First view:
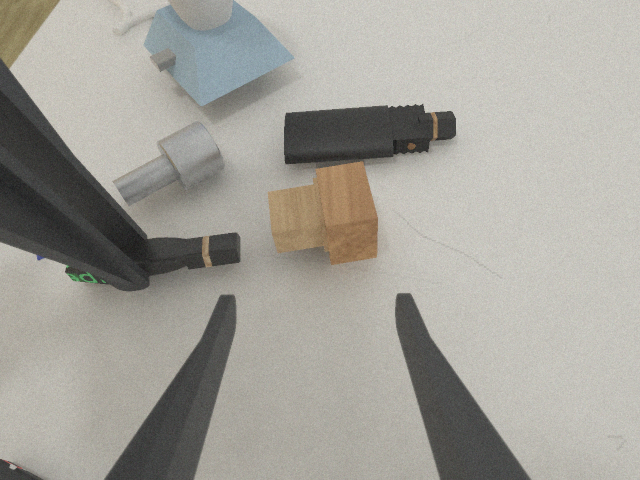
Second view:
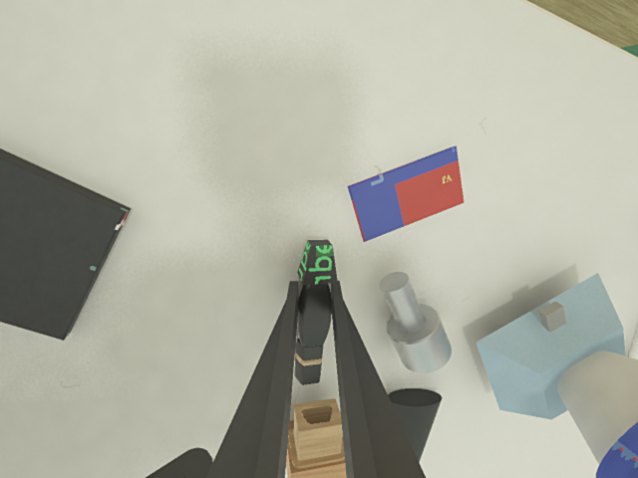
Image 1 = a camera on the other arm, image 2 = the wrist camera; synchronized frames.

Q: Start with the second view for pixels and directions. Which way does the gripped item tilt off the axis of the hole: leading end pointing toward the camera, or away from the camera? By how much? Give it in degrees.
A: toward, 1°
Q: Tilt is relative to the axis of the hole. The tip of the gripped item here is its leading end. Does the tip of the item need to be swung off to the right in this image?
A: Yes.
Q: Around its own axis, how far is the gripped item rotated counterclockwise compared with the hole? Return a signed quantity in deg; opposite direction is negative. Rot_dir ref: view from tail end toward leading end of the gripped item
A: 3
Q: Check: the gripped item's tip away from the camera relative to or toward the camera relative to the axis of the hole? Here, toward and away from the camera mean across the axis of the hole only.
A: away
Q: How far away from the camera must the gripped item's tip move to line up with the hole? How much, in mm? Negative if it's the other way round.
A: -4.6
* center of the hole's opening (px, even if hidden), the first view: (272, 222)
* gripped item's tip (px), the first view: (238, 245)
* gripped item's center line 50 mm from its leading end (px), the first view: (89, 265)
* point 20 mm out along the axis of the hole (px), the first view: (211, 232)
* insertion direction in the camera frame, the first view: [0.99, -0.16, 0.01]
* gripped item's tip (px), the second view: (309, 378)
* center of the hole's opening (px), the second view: (318, 414)
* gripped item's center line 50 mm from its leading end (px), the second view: (318, 259)
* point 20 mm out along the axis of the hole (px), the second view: (320, 372)
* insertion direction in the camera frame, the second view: [-0.04, 0.94, 0.34]
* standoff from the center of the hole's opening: 12.5 mm
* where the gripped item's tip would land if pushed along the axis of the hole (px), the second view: (308, 403)
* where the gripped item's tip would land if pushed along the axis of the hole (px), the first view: (276, 239)
